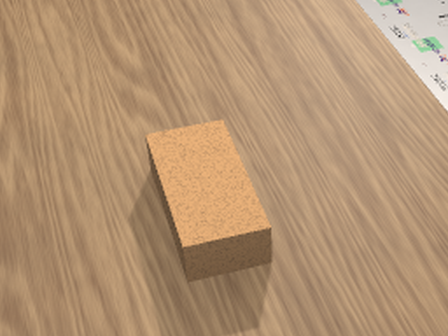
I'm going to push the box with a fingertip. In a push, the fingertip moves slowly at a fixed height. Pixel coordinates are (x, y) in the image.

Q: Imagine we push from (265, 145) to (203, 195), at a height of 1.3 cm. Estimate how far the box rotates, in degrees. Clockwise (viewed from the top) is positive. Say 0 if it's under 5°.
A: -22
